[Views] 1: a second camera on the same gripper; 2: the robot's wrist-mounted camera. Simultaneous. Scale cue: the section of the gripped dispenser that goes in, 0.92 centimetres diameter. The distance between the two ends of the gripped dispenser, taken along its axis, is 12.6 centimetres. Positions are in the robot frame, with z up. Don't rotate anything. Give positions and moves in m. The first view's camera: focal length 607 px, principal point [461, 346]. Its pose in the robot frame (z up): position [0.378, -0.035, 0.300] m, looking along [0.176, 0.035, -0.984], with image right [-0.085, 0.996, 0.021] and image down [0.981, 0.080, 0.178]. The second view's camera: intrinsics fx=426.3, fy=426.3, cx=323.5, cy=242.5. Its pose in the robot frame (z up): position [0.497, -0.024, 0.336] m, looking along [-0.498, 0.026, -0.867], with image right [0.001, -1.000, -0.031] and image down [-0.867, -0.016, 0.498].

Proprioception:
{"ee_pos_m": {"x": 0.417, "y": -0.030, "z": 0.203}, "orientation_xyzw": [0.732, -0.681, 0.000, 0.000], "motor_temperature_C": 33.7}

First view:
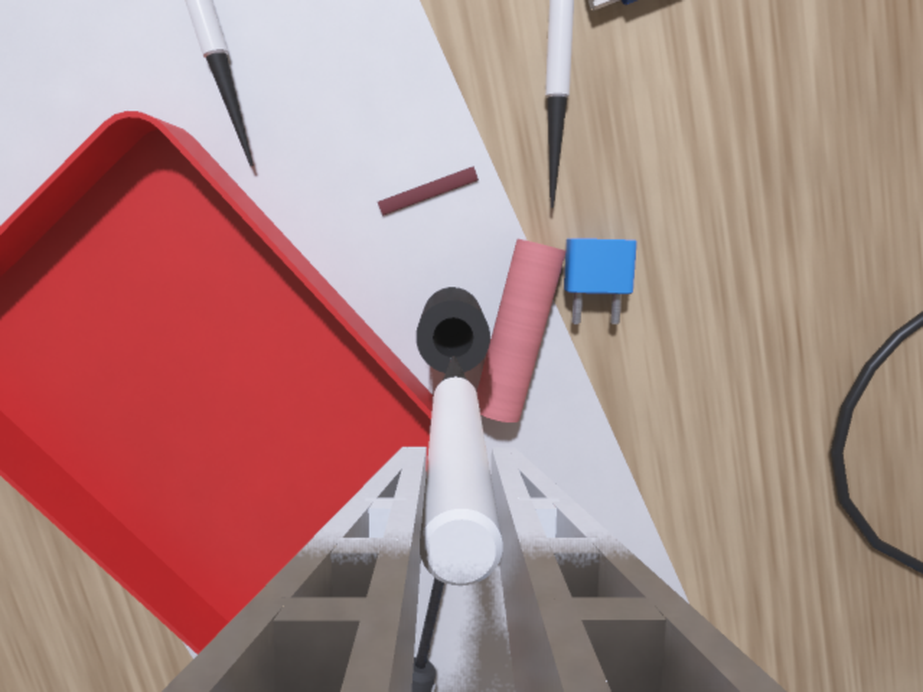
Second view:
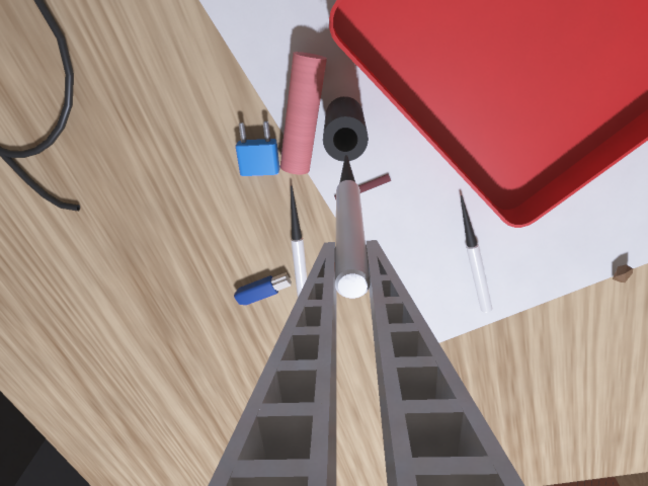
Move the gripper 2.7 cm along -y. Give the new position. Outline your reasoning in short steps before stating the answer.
Now at {"x": 0.417, "y": -0.030, "z": 0.203}
Move by {"x": 0.000, "y": -0.027, "z": 0.000}
x: 0.417 + 0.000 = 0.417
y: -0.030 - 0.027 = -0.057
z: 0.203 + 0.000 = 0.203
=> {"x": 0.417, "y": -0.057, "z": 0.203}

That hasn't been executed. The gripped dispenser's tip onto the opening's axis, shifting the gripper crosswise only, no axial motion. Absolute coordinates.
{"x": 0.416, "y": -0.030, "z": 0.203}
